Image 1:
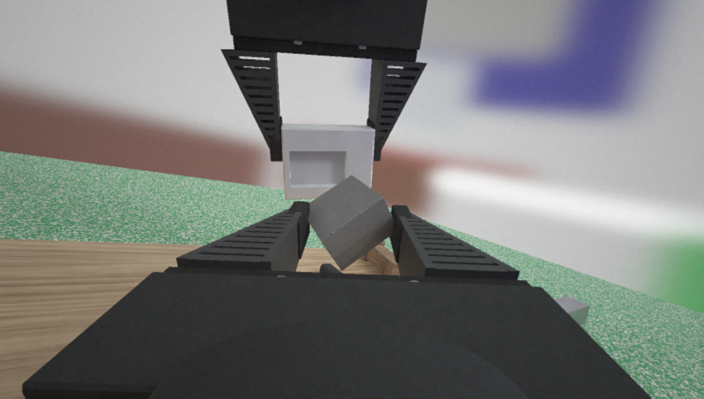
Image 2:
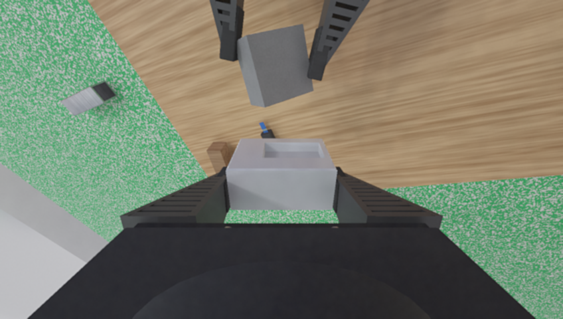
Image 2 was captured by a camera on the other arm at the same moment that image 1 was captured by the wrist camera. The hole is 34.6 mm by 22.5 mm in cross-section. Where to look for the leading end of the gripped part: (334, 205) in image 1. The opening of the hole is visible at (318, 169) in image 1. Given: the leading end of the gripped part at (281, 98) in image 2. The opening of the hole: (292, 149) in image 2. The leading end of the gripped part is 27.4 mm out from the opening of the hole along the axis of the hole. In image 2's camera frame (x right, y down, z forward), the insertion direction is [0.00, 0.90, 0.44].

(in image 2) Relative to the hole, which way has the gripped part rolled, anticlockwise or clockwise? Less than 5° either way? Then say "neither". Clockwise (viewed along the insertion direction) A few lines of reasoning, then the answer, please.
Across its leading end, its midline runs from (257, 106) to (303, 90)
Matched to the hole, that would run from (255, 104) to (308, 91)
So it's rolled about 30° anticlockwise
So: Anticlockwise
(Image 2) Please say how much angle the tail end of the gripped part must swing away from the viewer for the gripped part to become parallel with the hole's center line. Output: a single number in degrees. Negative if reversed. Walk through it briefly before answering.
If it were straight, the gripped part would be seen about 79° from end-on
It's seen about 80° from end-on
Its tail end leans 80 - 79 = 1° away from the viewer, so its leading end points toward the viewer
So: -1
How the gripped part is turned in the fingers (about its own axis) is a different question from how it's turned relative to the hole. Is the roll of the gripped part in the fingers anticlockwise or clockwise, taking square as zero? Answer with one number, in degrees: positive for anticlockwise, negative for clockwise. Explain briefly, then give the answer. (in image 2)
Across its leading end, its midline runs from (257, 106) to (303, 90)
Square in the fingers, that would run from (255, 104) to (308, 91)
So it's rolled about 29° anticlockwise
So: 29
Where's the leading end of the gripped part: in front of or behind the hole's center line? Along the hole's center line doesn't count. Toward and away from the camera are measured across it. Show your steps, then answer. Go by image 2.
Image 2: leading end at (281, 98), hole at (292, 149)
Image 1: leading end at (334, 205), hole at (318, 169)
Let g be the gap along the axis, d the offset away from image 2's camera, and s the offset to the right in image 2
s ≈ -6.8 mm
In image 2 it looks 30.1 mm out along the axis: 0.92 g + 0.4 d + 0.01 s = 30.1
In image 1 it looks 21.0 mm out along the axis: 0.27 g + 0.92 d - 0.3 s = 21.0
Solving: g = 27.3 mm, d = 12.6 mm
So: Behind
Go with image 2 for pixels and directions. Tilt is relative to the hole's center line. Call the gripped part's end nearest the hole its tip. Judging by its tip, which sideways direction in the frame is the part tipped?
Right
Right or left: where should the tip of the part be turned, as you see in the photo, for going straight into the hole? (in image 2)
left
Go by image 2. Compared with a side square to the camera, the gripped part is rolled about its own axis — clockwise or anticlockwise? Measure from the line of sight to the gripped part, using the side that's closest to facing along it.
Anticlockwise
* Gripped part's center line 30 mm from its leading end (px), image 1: (358, 230)
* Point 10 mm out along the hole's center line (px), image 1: (320, 174)
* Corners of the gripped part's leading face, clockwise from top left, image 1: (300, 208), (351, 174), (366, 203), (318, 235)
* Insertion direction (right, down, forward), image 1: [-0.19, -0.36, 0.91]
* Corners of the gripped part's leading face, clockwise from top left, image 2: (251, 105), (295, 90), (313, 91), (264, 107)
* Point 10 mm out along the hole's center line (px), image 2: (293, 133)
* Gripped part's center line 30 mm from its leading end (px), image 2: (269, 42)
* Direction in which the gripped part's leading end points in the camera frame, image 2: [0.22, 0.88, 0.42]
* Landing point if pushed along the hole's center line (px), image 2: (281, 141)
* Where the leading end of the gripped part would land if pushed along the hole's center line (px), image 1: (328, 189)
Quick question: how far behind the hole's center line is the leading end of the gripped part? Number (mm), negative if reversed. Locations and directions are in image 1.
14.3
